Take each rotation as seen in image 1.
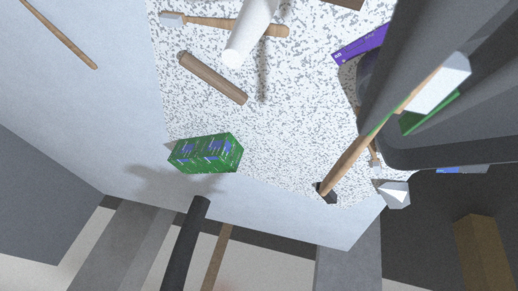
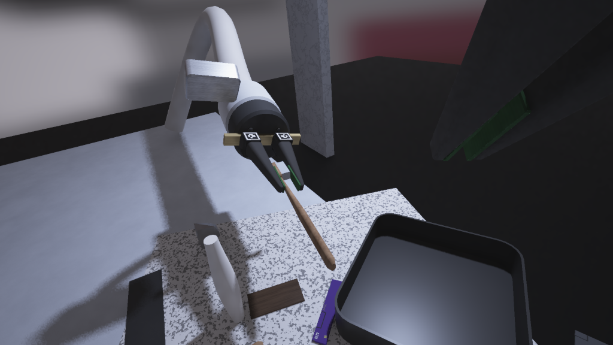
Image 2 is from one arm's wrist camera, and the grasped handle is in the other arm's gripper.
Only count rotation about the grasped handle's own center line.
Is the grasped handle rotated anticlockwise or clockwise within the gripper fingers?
Clockwise
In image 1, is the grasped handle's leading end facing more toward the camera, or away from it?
Away
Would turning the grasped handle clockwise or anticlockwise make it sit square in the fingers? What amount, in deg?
Anticlockwise, 16°
